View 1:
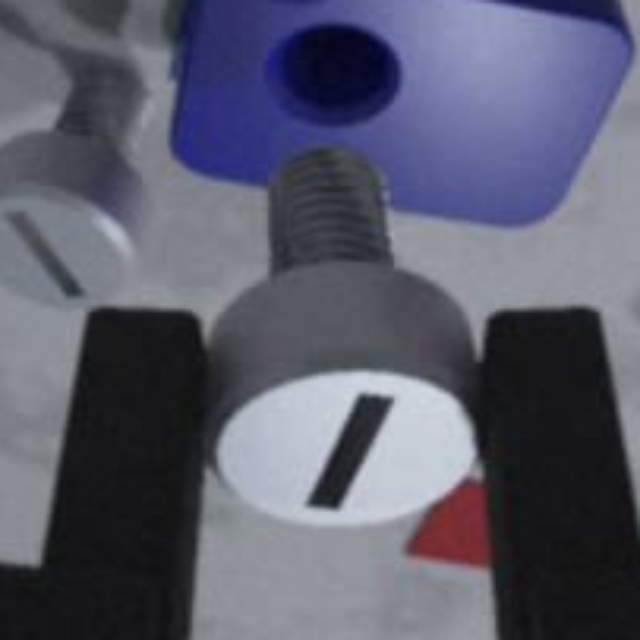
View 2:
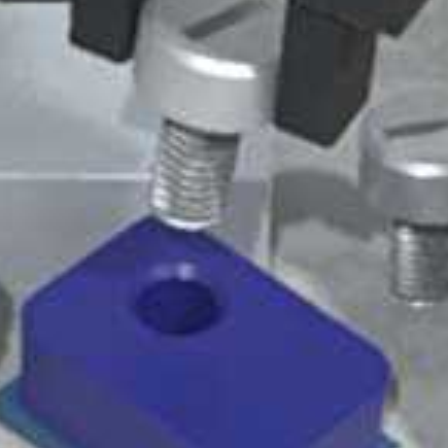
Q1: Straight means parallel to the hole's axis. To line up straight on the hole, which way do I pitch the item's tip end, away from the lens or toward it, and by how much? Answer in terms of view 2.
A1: Away from the lens, 3.5°
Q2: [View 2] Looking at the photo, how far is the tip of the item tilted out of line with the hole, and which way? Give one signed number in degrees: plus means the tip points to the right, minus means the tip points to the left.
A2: -5.7°
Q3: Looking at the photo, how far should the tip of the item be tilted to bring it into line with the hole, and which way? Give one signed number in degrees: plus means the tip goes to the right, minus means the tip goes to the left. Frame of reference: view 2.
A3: 5.7°
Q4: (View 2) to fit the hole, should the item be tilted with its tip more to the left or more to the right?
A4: right
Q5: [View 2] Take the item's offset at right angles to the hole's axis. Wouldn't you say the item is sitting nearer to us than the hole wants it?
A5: No
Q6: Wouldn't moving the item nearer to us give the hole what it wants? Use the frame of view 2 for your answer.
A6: Yes
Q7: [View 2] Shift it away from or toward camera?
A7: Toward
